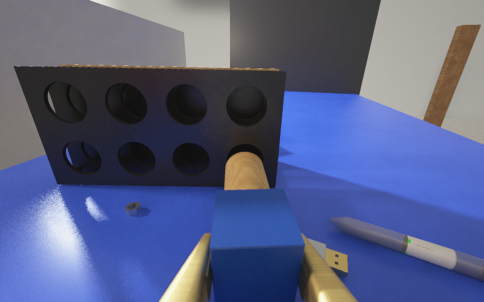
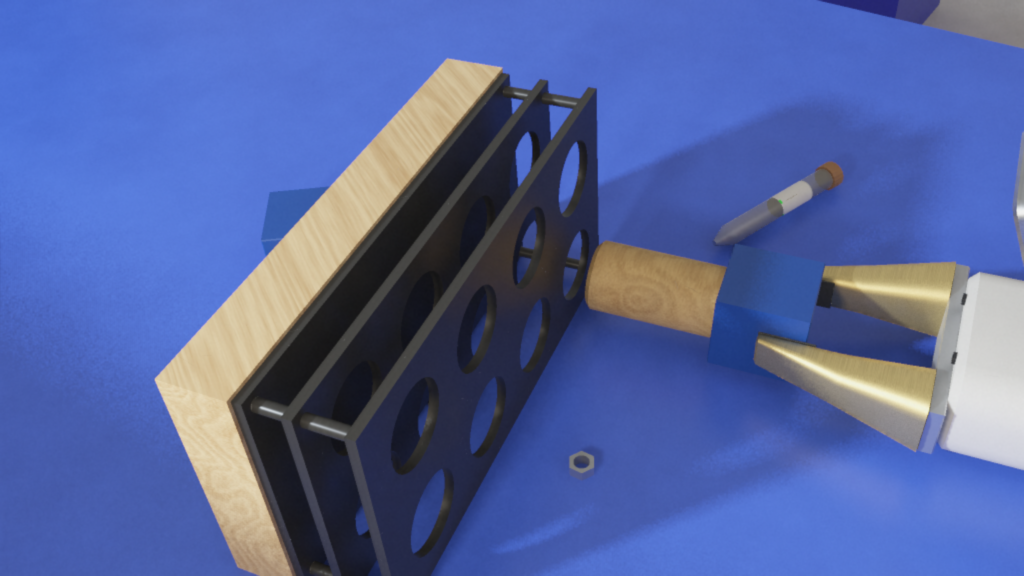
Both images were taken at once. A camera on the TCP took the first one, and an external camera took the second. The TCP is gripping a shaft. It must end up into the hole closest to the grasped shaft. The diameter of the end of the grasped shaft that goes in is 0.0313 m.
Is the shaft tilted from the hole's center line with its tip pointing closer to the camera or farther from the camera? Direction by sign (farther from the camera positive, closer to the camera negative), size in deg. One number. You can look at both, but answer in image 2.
-4
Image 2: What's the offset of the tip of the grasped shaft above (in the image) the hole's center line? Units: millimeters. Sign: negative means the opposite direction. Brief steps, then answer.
Tip at x=594, y=273, hole at x=576, y=264
Gap along the axis ≈ 8.9 mm
Pushed straight in, it lands at x=575, y=269
Its miss has a component of 4.6 px down in the image
Scale that way ≈ 2.24 px/mm
Offset = 4.6 / 2.24 = 2.1 mm
So: -2.1
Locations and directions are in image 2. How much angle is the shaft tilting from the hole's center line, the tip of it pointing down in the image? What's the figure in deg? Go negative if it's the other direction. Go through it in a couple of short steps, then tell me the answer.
Tip at x=594, y=273
50 mm back along its center line: x=705, y=299
If it were straight, that would be at x=704, y=299
The difference has a component of 0.0 px up in the image
At about 2.33 px/mm, that's 0.0 / 2.33 = 0.0 mm
Its rear end leans asin(0.0 / 50) = 0° that way
So: 0
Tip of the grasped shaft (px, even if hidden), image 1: x=244, y=167
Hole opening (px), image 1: x=245, y=161
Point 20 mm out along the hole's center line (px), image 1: x=245, y=171
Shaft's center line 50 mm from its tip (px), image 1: x=248, y=207
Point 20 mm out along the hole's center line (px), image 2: x=619, y=274
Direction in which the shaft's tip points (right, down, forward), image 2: [-0.93, -0.22, 0.28]
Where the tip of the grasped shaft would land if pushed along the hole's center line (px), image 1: x=244, y=163
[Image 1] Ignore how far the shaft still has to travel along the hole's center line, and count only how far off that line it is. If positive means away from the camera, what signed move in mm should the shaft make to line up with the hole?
-2.0 mm
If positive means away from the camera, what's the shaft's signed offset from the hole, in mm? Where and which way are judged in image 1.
+2.0 mm
